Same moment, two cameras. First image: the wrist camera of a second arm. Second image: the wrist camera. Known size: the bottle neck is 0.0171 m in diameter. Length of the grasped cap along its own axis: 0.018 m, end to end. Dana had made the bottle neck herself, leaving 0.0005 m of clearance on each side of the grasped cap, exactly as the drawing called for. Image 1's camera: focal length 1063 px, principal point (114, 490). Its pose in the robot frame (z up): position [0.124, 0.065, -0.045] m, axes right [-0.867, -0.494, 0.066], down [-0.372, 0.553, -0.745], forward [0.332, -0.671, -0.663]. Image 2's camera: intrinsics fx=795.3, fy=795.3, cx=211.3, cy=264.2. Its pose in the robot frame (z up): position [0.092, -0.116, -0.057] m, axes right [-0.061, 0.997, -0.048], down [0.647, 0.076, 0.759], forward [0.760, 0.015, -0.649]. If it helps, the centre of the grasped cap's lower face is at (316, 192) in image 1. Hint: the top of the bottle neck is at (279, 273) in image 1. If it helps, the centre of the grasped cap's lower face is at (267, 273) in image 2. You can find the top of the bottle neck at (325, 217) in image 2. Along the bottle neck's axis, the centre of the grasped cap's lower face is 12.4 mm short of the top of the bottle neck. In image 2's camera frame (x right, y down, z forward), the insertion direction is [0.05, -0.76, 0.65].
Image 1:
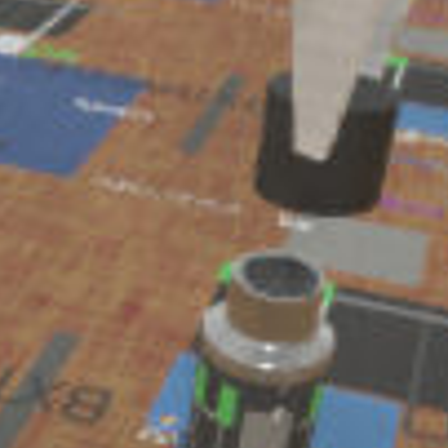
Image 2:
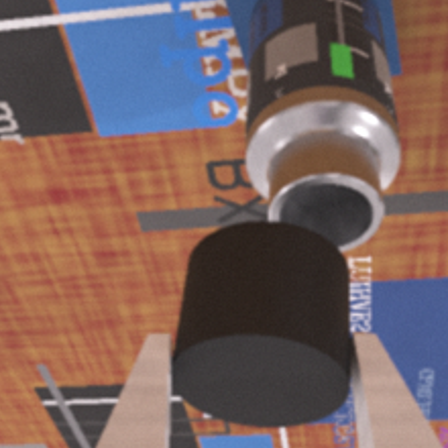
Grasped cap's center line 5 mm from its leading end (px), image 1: (321, 164)
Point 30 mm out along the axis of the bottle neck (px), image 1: (311, 107)
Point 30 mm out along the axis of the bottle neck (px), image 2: (336, 391)
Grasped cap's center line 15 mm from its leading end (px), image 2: (260, 366)
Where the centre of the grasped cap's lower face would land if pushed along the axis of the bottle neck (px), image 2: (268, 208)
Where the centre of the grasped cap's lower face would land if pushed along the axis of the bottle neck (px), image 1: (303, 255)

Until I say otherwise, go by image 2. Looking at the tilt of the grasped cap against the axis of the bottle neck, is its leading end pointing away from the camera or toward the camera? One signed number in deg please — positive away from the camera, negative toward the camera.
-2

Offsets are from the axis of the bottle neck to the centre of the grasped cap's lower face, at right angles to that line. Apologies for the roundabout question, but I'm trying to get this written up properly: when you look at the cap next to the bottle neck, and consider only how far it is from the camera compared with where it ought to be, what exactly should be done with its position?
Move it farther from the camera

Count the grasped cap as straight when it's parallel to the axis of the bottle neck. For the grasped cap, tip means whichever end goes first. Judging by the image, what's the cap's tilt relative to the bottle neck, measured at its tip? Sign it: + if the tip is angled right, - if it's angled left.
4°

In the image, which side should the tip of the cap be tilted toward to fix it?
Left
